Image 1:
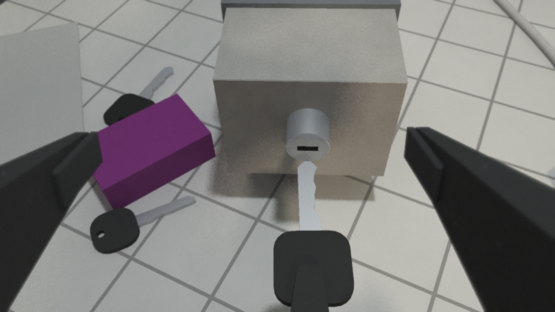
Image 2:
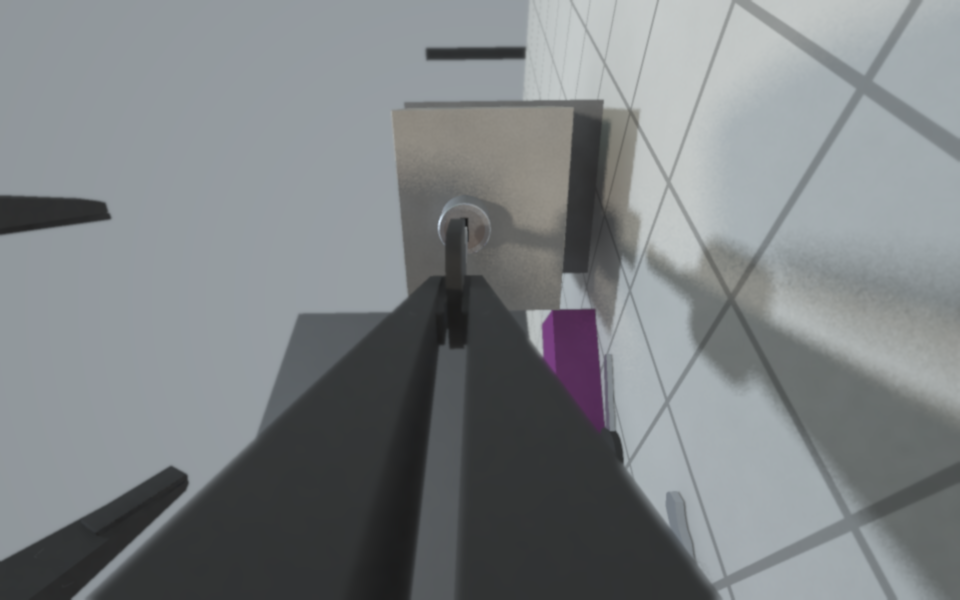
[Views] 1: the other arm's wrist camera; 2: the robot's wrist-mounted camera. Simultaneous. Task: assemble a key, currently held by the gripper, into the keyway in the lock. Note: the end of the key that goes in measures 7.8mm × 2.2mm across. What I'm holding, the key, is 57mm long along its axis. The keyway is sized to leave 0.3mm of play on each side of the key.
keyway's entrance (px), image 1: [307, 148]
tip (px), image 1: [307, 162]
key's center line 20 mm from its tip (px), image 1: [309, 205]
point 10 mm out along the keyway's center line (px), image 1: [307, 168]
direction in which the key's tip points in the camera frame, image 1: [0.00, -0.78, 0.63]
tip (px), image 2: [464, 236]
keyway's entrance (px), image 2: [464, 229]
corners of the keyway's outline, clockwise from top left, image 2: [459, 217], [468, 217], [469, 241], [460, 242]
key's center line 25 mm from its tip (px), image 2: [460, 258]
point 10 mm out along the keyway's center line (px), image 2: [463, 238]
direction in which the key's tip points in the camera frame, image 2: [0.00, -0.37, 0.93]
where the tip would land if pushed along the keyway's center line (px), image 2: [464, 230]
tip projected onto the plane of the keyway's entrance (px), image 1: [307, 148]

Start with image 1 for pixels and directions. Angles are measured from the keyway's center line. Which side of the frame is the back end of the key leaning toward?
Right

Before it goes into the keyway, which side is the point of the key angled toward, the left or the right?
It's angled toward the left.

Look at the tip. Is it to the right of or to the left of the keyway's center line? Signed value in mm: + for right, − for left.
-0.1

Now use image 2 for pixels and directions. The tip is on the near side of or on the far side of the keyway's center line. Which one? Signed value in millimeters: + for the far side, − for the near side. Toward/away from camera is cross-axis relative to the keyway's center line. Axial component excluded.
0.1

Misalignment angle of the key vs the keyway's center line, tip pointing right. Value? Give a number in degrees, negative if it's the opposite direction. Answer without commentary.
1

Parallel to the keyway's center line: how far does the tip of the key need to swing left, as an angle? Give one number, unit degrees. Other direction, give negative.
1
